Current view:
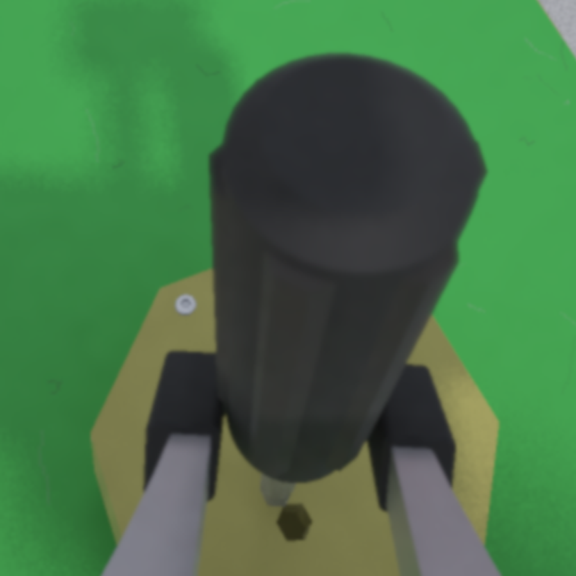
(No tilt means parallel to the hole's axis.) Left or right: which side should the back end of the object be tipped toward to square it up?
Right
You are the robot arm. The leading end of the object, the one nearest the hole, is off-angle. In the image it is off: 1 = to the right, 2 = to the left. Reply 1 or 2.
1
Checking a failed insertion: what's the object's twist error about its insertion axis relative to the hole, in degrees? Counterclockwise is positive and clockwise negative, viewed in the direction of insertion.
-6°
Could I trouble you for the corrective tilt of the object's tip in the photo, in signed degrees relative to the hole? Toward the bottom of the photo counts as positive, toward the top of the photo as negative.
+2°
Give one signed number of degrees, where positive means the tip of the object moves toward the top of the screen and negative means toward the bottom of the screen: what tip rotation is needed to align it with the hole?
-2
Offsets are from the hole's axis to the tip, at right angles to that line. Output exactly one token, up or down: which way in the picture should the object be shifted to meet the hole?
down
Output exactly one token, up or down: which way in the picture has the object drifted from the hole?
up
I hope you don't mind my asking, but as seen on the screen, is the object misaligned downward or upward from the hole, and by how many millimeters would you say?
Upward, 5.3 mm
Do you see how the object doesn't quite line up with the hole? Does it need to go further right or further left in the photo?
It needs to go further right.
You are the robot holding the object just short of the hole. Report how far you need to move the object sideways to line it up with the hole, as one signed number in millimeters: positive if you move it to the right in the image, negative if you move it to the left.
+4.2 mm
